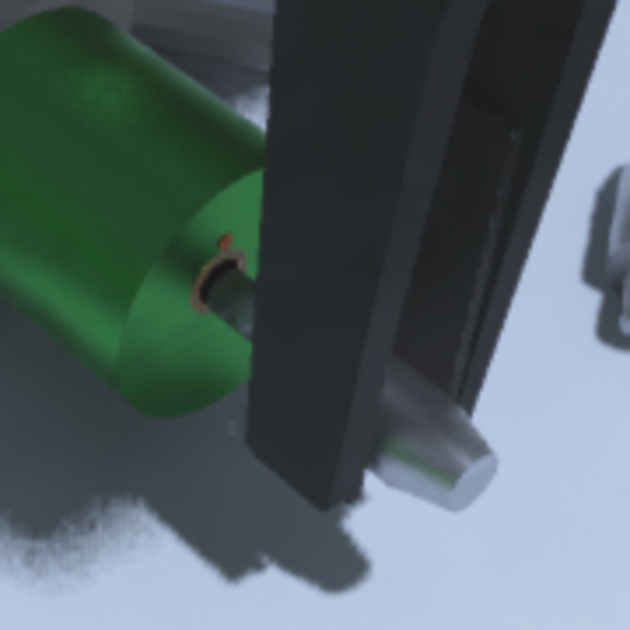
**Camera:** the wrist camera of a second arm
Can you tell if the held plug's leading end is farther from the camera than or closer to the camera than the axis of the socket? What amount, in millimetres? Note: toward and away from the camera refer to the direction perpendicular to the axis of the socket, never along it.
farther, 0.8 mm
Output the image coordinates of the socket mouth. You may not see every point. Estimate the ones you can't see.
(218, 281)
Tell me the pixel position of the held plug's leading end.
(220, 286)
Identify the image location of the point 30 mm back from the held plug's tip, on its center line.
(423, 444)
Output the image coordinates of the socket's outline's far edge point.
(229, 289)
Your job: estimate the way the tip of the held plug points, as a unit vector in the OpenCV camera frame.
[-0.63, -0.55, 0.54]
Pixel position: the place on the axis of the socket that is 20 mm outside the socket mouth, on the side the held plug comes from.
(350, 383)
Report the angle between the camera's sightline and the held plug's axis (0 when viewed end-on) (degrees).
60°
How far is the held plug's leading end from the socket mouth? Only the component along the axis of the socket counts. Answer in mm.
0.1 mm
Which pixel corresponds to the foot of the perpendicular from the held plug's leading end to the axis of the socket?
(219, 282)
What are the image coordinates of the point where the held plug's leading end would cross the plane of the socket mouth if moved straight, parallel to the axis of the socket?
(219, 286)
